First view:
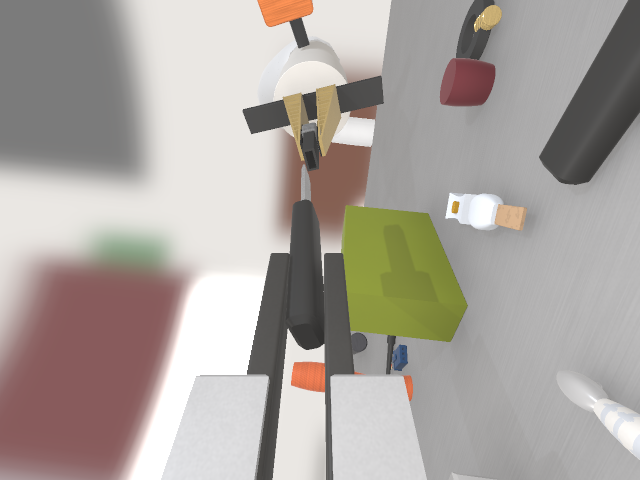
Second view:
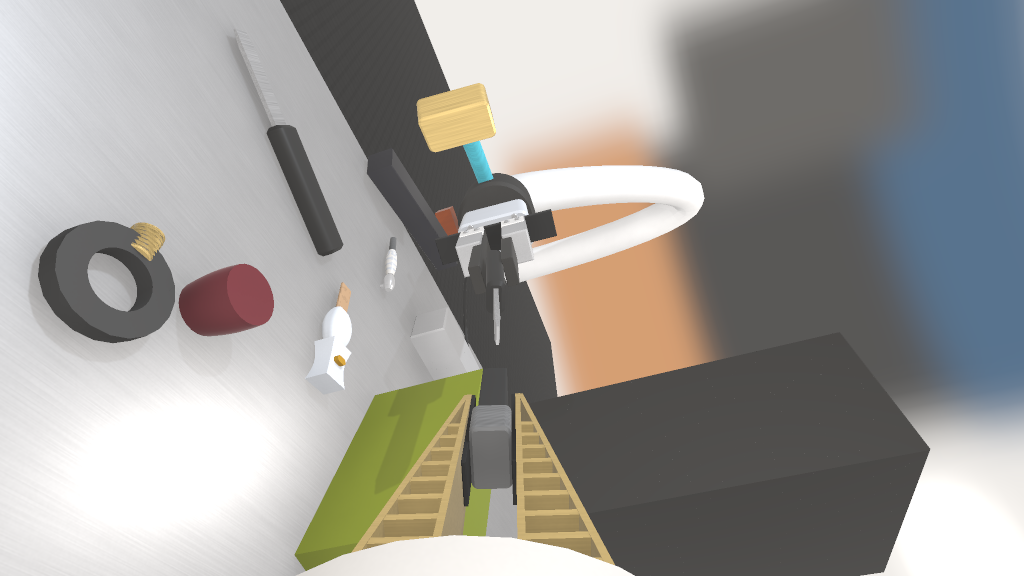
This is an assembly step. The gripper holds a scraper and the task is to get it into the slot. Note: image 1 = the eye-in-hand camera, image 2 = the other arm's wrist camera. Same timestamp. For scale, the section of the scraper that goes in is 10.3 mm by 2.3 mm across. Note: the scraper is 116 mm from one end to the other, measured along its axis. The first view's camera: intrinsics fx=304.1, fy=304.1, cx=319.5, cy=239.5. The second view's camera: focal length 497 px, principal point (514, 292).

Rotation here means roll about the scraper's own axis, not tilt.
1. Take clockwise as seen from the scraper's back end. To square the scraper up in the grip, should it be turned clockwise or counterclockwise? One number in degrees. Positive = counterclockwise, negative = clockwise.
-16
